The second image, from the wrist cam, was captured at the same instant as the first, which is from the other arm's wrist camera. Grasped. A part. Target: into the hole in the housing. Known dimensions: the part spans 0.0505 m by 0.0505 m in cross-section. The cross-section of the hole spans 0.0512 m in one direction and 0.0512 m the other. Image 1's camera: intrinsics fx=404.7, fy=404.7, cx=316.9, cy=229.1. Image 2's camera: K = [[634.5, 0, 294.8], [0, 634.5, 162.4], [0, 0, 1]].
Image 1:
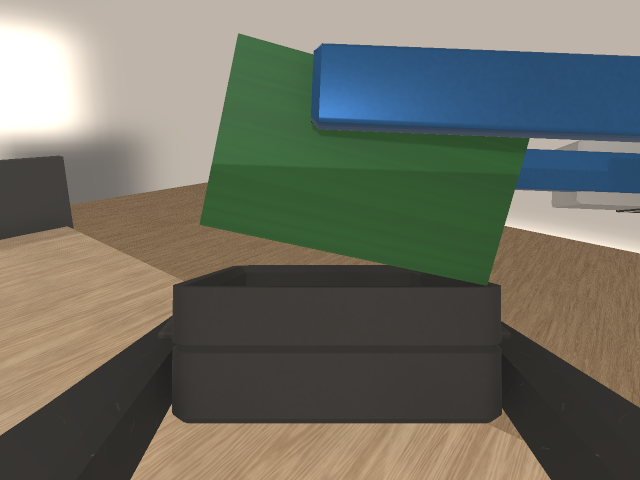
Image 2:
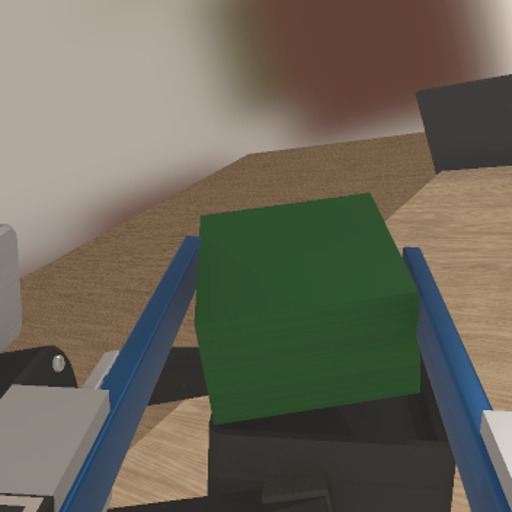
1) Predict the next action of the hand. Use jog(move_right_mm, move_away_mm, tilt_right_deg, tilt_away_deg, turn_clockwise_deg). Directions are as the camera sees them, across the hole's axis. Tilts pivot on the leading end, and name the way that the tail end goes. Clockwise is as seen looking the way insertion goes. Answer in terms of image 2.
jog(7.4, -0.4, 7, 14, 8)

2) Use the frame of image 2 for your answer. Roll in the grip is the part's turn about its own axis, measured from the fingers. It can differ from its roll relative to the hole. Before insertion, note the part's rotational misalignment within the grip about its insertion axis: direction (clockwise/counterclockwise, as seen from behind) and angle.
Counterclockwise, 8.4°

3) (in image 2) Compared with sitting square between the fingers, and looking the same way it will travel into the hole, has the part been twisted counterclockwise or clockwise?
counterclockwise

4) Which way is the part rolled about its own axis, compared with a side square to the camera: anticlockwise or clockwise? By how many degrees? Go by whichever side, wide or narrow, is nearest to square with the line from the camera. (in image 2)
Anticlockwise, 3.0 degrees
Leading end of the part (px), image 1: (329, 234)
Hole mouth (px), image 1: (331, 273)
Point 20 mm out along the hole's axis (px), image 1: (331, 192)
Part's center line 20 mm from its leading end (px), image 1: (350, 148)
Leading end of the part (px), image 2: (305, 340)
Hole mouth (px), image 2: (330, 374)
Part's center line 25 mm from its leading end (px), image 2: (297, 264)
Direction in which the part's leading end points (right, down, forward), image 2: [0.09, 0.91, 0.41]
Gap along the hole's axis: 9 mm
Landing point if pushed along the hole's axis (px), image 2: (303, 371)
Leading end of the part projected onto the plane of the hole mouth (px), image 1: (329, 275)
